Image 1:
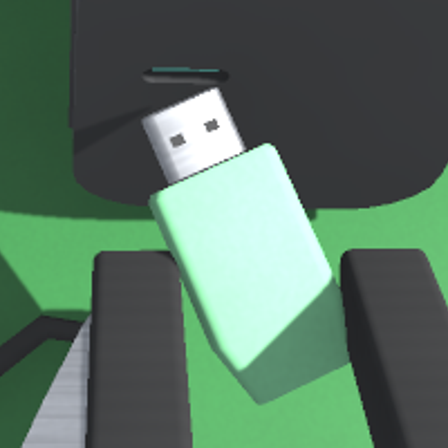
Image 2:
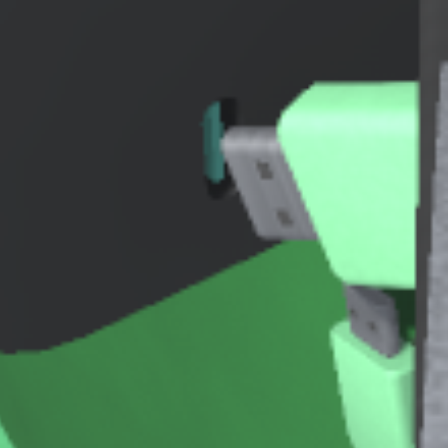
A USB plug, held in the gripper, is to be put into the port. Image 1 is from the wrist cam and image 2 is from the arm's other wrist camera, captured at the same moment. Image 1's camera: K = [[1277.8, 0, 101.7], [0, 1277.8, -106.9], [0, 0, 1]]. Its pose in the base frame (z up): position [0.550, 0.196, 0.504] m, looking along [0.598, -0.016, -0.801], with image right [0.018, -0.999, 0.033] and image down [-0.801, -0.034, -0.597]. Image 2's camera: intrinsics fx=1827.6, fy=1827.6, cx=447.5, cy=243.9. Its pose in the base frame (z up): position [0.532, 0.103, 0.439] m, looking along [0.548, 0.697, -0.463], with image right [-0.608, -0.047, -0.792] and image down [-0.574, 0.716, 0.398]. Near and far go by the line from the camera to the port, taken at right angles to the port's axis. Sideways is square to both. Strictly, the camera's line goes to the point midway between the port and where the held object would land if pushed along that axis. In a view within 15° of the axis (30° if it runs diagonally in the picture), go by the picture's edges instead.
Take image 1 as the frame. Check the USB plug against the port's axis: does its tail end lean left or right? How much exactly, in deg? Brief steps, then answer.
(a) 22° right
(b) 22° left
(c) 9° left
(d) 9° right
Tip at [179, 102]
20 mm back along its center line: [265, 297]
If it were straight, that would be at [186, 304]
The difference has a component of 81.8 px right
At about 10.9 px/mm, that's 81.8 / 10.9 = 7.5 mm
Its tail end leans asin(7.5 / 20) = 22° that way, so its tip points left
Answer: a

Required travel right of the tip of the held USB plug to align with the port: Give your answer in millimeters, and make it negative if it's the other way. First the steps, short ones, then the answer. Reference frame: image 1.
Tip at [179, 102], port at [185, 76]
Gap along the axis ≈ 3.0 mm
Pushed straight in, it lands at [178, 75]
Its miss has a component of 7.7 px left
Scale that way ≈ 10.03 px/mm
Offset = 7.7 / 10.03 = 0.8 mm
Answer: 0.8

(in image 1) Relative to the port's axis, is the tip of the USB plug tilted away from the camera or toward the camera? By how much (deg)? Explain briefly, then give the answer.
If it were straight, the USB plug would be seen about 63° from end-on
It's seen about 87° from end-on
Its tail end leans 87 - 63 = 24° away from the camera, so its tip points toward the camera
Answer: 24° toward

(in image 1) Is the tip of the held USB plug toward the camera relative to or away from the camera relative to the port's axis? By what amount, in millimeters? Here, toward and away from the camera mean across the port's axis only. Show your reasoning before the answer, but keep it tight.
Image 1: tip at [179, 102], port at [185, 76]
Image 2: tip at [248, 182], port at [223, 150]
Let g be the gap along the axis, d the offset away from image 1's camera, and s the offset to the right in image 1
s ≈ -0.8 mm
In image 1 it looks 2.6 mm out along the axis: 0.88 g + 0.48 d = 2.6
In image 2 it looks 0.4 mm across the axis (down is positive): -0.91 d - 0.42 s = 0.4
Solving: g = 3.0 mm, d = -0.1 mm
Answer: 0.1 mm toward

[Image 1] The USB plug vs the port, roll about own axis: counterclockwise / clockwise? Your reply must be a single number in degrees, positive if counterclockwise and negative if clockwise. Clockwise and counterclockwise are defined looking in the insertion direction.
3
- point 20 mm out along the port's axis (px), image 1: [194, 272]
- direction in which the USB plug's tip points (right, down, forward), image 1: [-0.40, -0.89, 0.22]
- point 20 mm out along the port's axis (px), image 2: [401, 325]
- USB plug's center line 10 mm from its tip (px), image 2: [364, 186]
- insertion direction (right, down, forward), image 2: [-0.61, -0.56, 0.56]
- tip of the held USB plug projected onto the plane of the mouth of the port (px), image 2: [224, 158]
